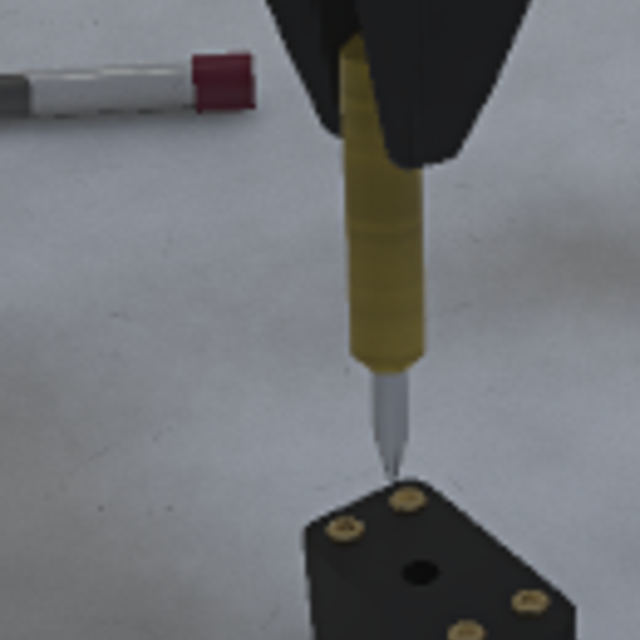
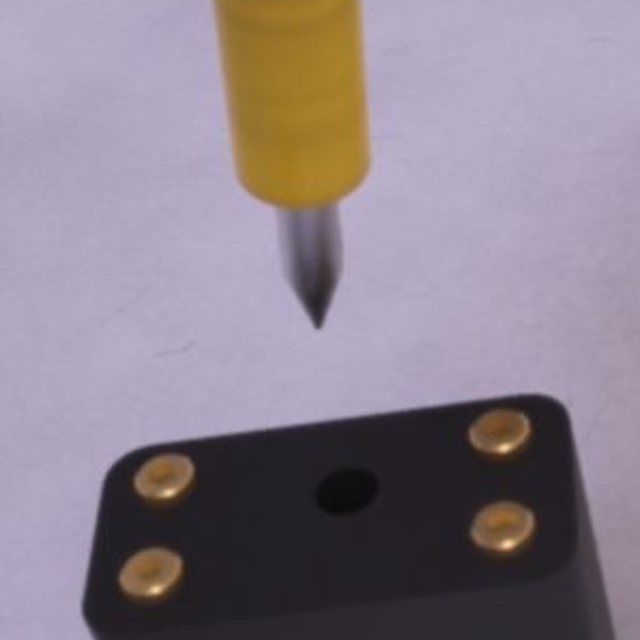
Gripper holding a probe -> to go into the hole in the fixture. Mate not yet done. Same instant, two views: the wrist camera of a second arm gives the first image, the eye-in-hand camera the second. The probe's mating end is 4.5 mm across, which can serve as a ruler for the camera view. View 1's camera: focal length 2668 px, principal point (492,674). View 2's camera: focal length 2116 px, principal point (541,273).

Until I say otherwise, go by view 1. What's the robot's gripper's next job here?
Tilt the probe's top 2 deg left and 13 deg to the near side, pivoting on its bottom. Shift the probe 2.7 mm right and 0.6 mm to the far side. Then push it straight in.
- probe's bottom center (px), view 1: (392,484)
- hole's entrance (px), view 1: (420,573)
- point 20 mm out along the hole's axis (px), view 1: (412,447)
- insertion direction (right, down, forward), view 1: [0.03, 0.75, 0.66]
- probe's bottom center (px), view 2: (318,325)
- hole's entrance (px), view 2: (346,490)
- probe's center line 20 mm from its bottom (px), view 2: (300,134)
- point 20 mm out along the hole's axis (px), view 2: (287,299)
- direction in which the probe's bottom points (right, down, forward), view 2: [-0.02, 0.66, 0.75]
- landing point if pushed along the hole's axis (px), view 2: (360,465)
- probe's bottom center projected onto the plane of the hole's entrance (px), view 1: (399,577)
